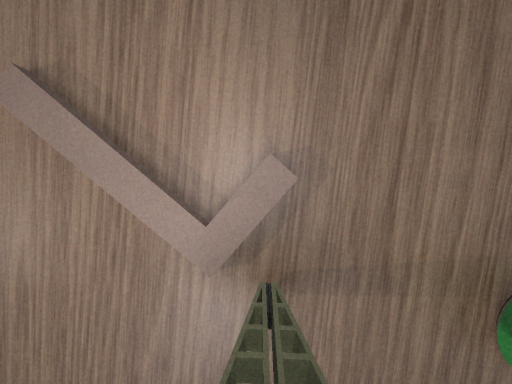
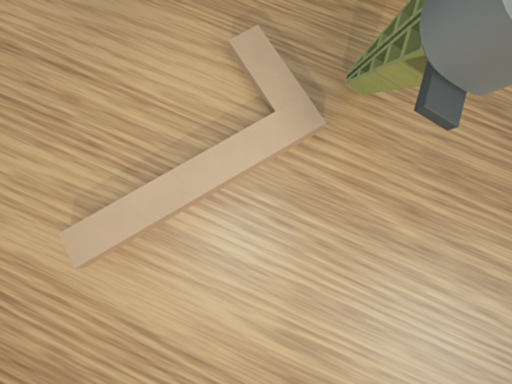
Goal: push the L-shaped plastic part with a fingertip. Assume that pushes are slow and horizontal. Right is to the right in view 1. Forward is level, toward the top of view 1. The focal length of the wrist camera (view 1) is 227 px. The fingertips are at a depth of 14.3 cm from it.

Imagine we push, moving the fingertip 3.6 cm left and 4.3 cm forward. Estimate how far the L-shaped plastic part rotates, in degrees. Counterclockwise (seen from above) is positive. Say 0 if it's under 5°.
0
